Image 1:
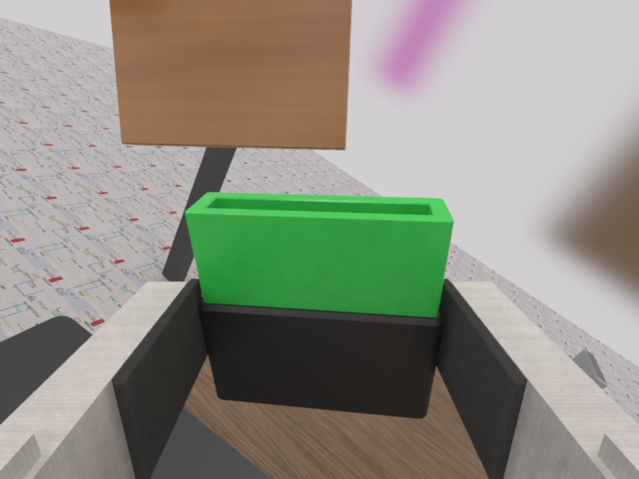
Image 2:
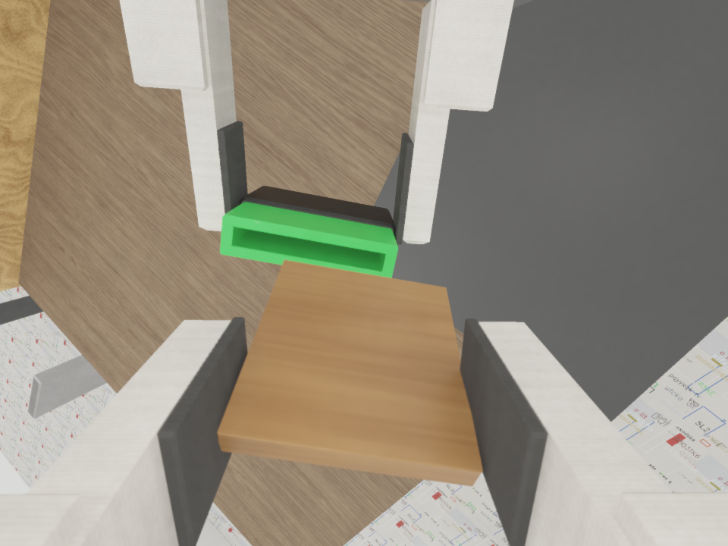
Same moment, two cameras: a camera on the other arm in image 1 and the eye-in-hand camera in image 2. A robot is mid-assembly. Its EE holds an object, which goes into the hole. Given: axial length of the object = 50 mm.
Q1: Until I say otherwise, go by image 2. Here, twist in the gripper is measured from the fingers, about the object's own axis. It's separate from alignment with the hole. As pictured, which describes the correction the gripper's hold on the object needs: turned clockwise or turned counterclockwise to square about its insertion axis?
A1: It needs to be turned counterclockwise.
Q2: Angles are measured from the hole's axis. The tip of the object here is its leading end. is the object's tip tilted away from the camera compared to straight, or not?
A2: no
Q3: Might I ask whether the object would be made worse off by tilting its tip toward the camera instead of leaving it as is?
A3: Yes
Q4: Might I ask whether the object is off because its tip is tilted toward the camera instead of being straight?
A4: Yes
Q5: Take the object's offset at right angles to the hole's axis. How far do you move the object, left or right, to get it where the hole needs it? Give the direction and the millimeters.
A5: 16.3 mm left
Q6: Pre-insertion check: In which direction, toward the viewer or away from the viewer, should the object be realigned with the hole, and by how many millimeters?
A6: Toward the viewer, 2.7 mm
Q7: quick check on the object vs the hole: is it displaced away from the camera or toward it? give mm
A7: away from the camera, 2.7 mm
